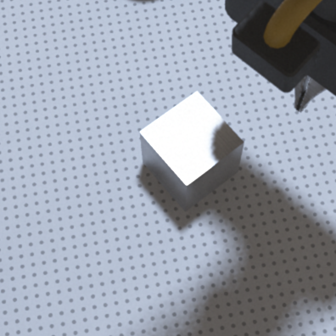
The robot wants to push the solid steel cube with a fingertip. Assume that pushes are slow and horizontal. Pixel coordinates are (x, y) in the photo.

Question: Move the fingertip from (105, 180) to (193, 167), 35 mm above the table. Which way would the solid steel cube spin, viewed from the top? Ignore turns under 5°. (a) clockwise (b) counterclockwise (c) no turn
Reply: b
